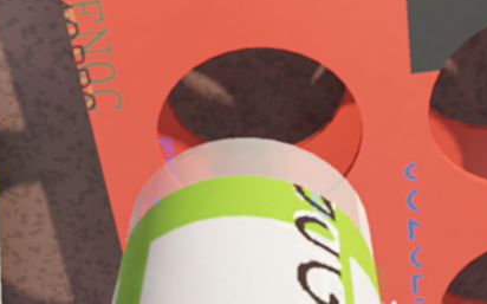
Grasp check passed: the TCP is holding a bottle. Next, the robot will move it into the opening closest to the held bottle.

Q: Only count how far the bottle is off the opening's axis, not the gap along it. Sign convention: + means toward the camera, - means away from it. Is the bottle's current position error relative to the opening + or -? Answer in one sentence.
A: The error is +.

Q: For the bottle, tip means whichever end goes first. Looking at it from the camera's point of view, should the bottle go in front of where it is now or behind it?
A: behind

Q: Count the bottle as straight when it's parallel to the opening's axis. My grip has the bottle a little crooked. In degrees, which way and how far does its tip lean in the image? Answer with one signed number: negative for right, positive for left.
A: -3°

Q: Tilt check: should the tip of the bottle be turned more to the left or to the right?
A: left
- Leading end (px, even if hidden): (249, 227)
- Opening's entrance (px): (259, 136)
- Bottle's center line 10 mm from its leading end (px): (247, 274)
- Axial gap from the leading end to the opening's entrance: 26 mm
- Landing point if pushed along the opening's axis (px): (245, 131)
